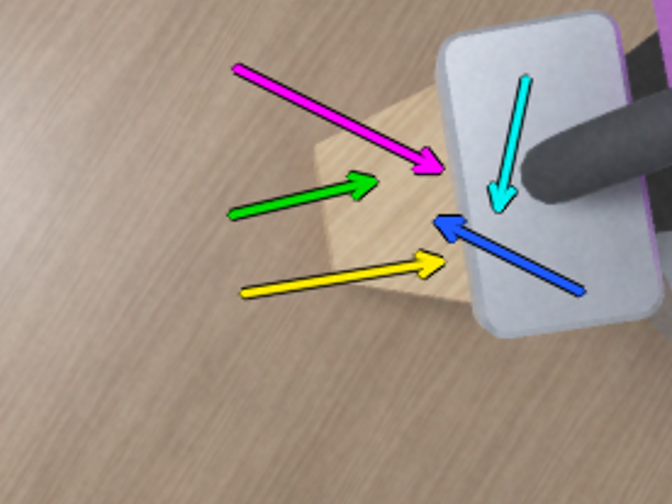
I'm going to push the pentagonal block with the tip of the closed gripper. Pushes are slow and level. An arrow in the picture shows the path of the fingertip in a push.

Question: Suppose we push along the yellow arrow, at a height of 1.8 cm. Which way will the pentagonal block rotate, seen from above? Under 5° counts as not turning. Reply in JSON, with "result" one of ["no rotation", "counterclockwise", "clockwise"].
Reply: {"result": "counterclockwise"}
